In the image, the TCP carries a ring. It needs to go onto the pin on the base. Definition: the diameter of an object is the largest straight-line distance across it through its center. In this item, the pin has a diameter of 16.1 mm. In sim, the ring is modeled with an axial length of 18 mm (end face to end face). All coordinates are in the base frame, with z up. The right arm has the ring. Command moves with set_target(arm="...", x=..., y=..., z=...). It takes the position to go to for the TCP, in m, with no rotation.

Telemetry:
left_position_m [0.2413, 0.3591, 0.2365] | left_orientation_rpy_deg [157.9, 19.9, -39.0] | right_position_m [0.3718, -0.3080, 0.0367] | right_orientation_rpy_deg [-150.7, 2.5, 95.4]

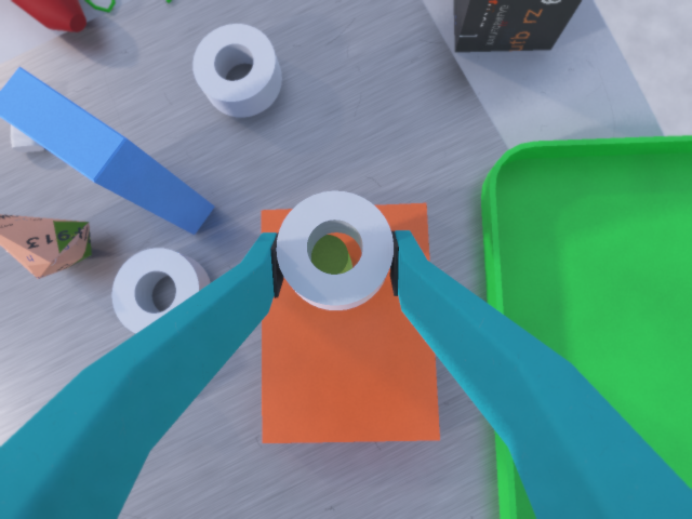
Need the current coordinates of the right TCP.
[0.3718, -0.3080, 0.0367]
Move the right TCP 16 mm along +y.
set_target(arm="right", x=0.3718, y=-0.2920, z=0.0367)
